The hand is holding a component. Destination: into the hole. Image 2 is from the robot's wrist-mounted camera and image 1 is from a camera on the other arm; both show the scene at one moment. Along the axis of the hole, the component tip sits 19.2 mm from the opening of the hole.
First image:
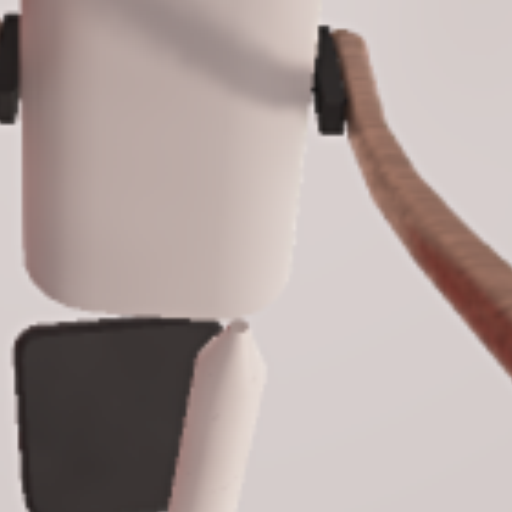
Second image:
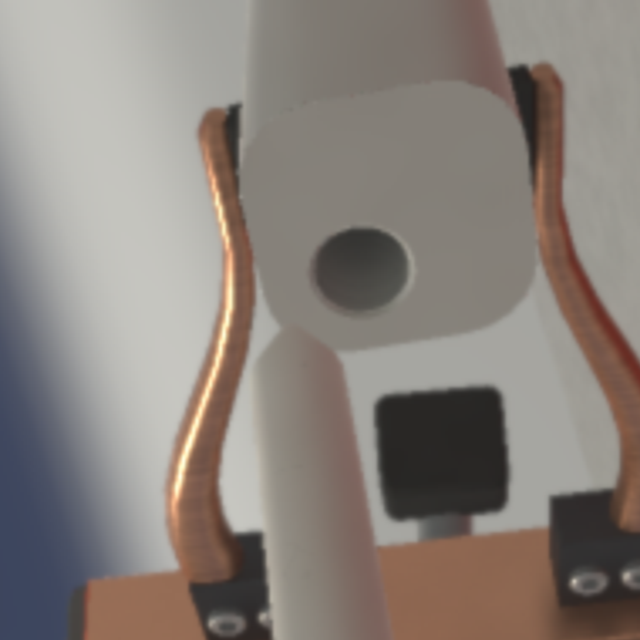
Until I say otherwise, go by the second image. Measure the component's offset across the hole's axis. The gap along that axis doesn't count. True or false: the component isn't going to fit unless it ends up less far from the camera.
False
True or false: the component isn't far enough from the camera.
True
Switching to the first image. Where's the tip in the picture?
[239, 326]
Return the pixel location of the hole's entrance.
[191, 249]
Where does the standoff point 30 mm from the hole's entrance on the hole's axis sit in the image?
[179, 428]
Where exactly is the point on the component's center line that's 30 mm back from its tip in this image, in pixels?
[206, 487]
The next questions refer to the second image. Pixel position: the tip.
[290, 333]
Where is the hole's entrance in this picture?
[362, 272]
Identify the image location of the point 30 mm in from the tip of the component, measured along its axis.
[321, 550]
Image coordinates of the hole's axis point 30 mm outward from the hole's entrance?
[374, 450]
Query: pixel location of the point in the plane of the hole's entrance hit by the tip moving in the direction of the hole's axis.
[290, 227]
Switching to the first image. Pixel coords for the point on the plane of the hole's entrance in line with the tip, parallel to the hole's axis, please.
[250, 208]
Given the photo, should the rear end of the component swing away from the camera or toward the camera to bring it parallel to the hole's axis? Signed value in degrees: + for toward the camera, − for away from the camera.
-0.9
